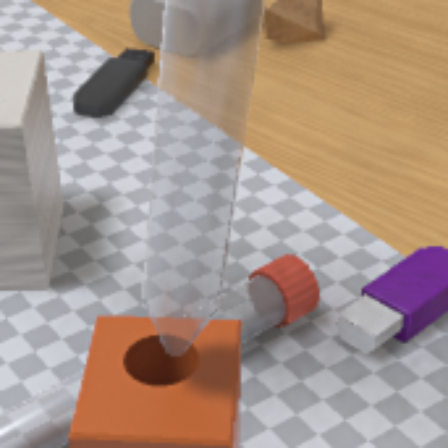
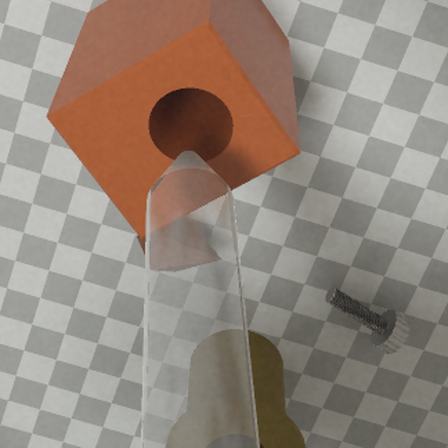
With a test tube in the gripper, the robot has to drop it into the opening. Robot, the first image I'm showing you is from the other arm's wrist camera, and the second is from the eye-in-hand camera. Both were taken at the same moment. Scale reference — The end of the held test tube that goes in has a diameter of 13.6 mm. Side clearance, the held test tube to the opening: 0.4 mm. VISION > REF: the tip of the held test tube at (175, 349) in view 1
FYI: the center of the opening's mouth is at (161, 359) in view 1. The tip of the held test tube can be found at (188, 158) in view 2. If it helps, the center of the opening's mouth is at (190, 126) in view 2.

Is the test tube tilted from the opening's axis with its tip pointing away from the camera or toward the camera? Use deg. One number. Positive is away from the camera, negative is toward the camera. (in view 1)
0
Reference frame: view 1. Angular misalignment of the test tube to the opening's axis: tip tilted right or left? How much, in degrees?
Left, 7°
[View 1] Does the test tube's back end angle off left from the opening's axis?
No
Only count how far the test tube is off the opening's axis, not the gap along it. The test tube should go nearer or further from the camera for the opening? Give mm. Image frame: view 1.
Further, 2.6 mm.
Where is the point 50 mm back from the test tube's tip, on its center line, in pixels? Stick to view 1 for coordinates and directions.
(204, 97)
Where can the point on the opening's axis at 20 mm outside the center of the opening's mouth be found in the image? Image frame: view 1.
(156, 275)
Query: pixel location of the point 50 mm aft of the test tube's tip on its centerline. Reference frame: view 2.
(198, 395)
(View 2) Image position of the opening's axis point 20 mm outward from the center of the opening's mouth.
(184, 188)
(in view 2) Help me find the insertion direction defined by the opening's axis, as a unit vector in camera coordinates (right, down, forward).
[0.05, -0.37, 0.93]
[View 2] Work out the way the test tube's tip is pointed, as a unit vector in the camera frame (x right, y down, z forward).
[-0.02, -0.45, 0.89]
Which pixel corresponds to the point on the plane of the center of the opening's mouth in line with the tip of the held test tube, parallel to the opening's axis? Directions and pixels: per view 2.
(189, 145)
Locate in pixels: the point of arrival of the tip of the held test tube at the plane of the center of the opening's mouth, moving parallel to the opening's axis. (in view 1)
(176, 368)
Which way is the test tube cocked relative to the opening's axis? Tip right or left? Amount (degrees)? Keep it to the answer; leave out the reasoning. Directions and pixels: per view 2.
Left, 5°
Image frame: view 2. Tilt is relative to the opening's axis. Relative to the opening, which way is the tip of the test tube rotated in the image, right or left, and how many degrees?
Left, 5 degrees
